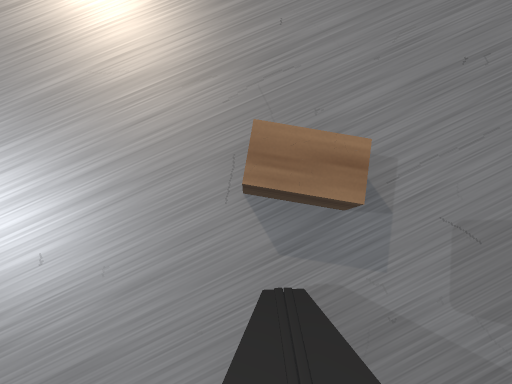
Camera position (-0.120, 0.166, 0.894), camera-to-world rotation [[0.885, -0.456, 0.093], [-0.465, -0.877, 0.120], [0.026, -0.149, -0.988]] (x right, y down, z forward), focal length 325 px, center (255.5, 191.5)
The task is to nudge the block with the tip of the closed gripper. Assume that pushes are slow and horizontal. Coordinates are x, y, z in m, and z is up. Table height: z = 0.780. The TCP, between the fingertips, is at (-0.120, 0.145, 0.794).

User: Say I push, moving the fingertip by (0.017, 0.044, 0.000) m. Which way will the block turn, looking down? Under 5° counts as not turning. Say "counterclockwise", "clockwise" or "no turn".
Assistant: clockwise

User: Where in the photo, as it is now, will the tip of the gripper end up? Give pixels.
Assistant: (264, 151)

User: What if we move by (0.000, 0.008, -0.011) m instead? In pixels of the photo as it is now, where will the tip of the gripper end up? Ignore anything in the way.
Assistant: (267, 276)

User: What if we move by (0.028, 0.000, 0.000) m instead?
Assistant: (363, 259)
